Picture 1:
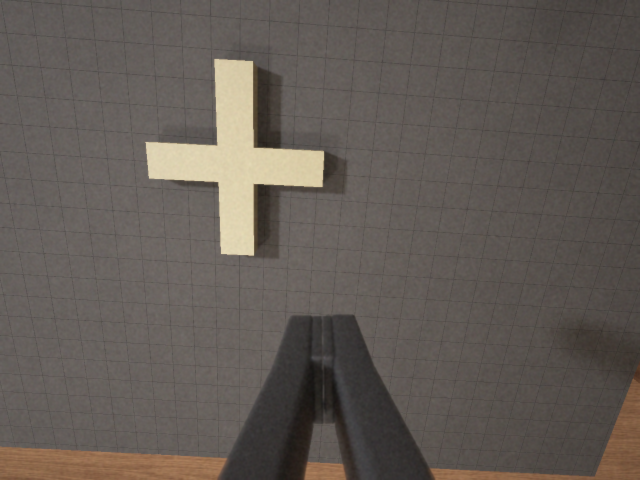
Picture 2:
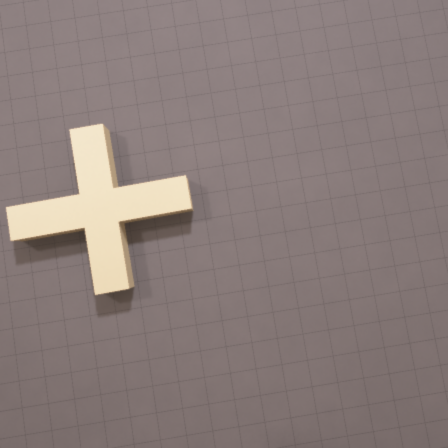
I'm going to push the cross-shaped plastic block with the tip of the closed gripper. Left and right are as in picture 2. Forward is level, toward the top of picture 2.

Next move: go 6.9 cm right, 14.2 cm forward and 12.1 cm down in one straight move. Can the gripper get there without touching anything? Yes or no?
Yes
